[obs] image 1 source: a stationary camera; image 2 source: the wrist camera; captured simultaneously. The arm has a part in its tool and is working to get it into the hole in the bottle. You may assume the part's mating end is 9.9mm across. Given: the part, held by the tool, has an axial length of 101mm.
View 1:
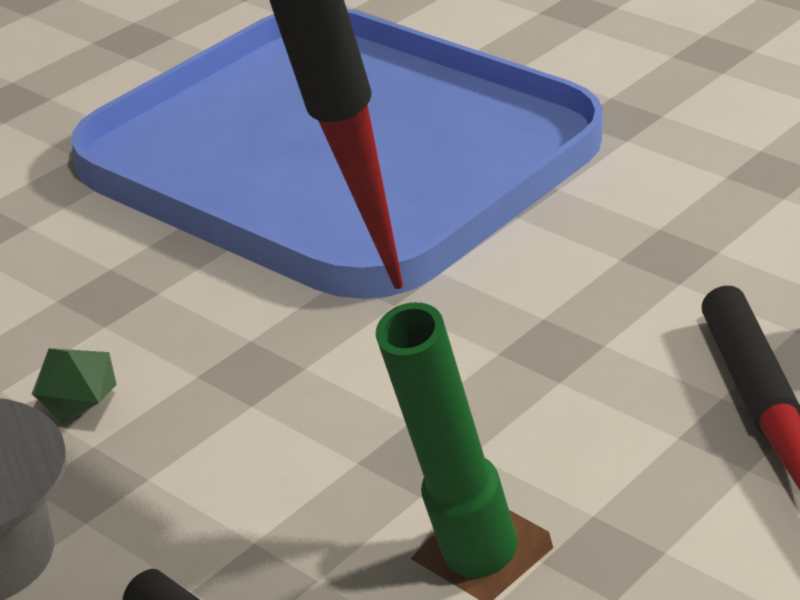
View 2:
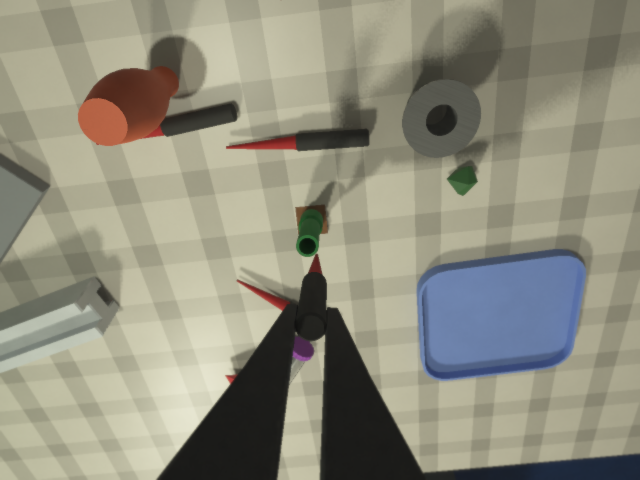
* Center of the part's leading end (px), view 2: (316, 255)
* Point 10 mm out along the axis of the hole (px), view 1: (398, 295)
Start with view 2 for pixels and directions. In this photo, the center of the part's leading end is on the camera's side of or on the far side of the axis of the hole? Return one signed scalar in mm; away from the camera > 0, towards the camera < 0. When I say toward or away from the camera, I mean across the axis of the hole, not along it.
3.4
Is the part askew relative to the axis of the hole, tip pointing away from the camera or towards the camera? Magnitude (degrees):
0.0°
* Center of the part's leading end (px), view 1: (398, 285)
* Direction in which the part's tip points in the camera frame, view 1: [0.21, 0.66, 0.72]
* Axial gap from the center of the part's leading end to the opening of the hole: 5.4 mm
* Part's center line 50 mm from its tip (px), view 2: (314, 283)
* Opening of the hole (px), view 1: (409, 328)
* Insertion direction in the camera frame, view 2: [0.01, -0.24, 0.97]
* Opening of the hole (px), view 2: (307, 246)
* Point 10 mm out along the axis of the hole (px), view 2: (306, 250)
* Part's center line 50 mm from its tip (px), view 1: (339, 102)
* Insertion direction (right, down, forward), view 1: [0.21, 0.66, 0.72]
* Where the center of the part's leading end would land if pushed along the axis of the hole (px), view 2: (316, 252)
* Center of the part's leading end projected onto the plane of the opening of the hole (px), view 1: (404, 303)
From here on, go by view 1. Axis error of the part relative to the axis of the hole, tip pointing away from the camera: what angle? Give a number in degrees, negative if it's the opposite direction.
0.0
